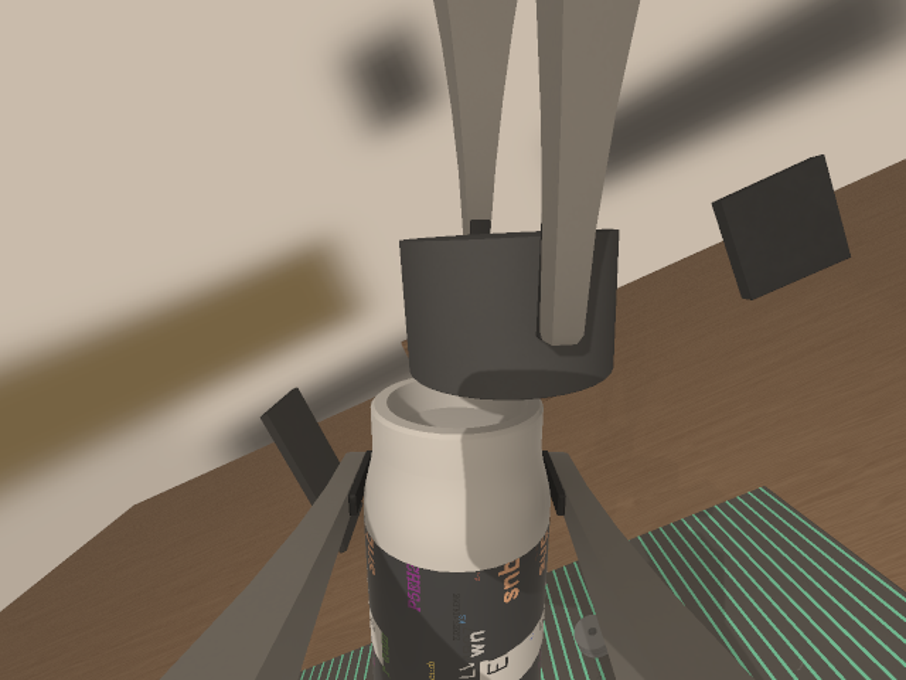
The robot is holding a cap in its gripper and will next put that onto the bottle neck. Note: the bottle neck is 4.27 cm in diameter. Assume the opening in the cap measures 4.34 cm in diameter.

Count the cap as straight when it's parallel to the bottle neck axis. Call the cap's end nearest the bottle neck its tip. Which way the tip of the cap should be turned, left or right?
It should be turned to the left.
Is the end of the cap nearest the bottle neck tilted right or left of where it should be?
right
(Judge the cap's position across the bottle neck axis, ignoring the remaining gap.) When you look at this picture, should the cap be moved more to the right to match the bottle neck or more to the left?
left
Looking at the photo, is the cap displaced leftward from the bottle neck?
No
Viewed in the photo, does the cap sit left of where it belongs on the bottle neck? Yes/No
No
